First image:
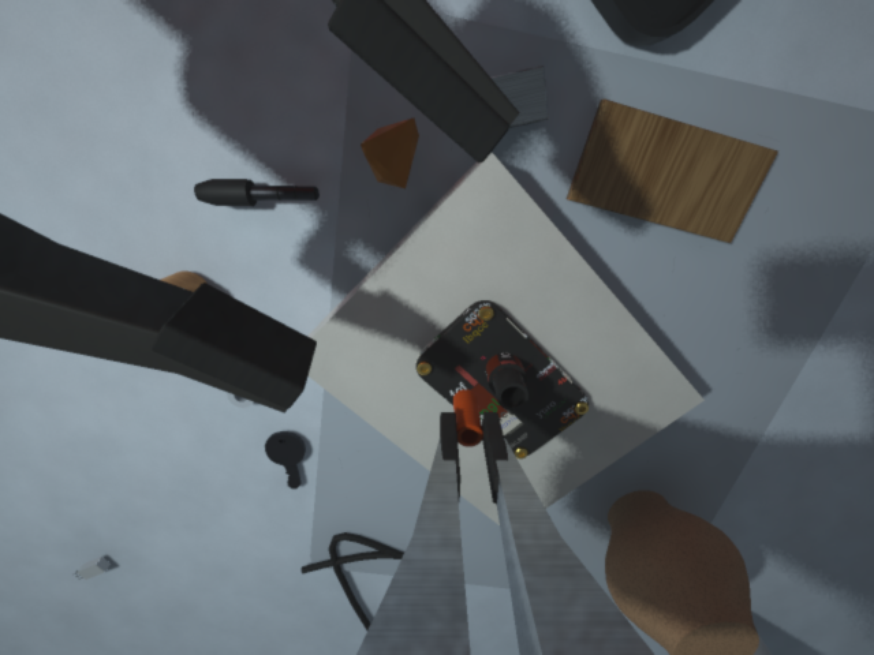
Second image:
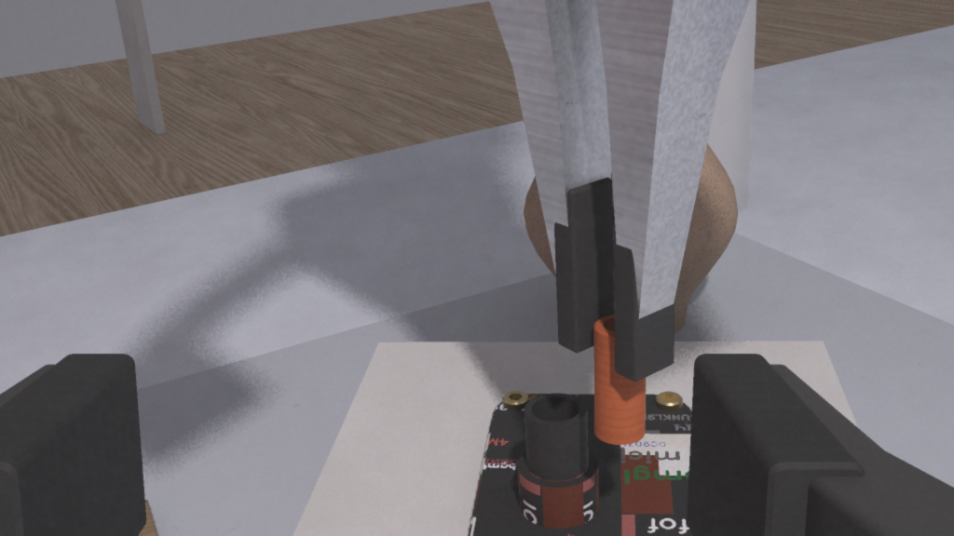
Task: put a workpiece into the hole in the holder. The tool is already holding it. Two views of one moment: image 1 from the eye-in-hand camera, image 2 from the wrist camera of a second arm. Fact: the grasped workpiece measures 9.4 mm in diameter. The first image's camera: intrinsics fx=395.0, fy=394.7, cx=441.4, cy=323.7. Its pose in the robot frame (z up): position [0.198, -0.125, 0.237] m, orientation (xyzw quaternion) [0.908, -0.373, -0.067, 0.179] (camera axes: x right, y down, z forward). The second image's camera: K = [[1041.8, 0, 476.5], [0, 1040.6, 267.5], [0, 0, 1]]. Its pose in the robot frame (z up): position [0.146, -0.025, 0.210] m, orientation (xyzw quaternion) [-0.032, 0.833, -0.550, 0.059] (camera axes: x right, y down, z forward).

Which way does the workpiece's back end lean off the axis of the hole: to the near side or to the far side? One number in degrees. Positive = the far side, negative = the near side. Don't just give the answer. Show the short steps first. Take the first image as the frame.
If it were straight, the workpiece would be seen about 33° from end-on
It's seen about 35° from end-on
Its back end leans 35 - 33 = 2° to the far side, so its tip points to the near side
Final answer: +2
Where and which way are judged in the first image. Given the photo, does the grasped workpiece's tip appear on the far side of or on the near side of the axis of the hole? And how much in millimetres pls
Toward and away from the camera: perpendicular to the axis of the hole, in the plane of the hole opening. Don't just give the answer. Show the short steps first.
The first image: tip at (465, 399), hole at (513, 397)
The second image: tip at (619, 431), hole at (555, 408)
Let g be the gap along the axis, d the offset away from the first image's camera, and s the offset to the right in the first image
s ≈ -18.7 mm
In the first image it looks -4.4 mm out along the axis: 0.56 g + 0.82 d + 0.08 s = -4.4
In the second image it looks -4.6 mm out along the axis: 0.86 g + 0.42 d + 0.29 s = -4.6
Solving: g = 4.0 mm, d = -6.3 mm
Final answer: near side, 6.3 mm
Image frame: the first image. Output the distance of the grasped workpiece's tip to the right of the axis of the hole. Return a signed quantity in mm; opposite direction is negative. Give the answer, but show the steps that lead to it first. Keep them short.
Tip at (465, 399), hole at (513, 397)
Gap along the axis ≈ 4.1 mm
Pushed straight in, it lands at (464, 393)
Its miss has a component of 46.8 px left
Scale that way ≈ 2.5 px/mm
Offset = 46.8 / 2.5 = 18.7 mm
Final answer: -18.7
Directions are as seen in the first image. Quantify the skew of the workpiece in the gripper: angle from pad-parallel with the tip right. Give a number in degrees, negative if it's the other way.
0
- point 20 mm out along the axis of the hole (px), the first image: (523, 427)
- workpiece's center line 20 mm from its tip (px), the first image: (469, 433)
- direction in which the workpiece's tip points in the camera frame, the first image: [-0.02, -0.40, 0.92]
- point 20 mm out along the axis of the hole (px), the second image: (552, 320)
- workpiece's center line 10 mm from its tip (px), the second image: (620, 384)
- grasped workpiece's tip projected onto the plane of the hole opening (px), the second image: (619, 450)
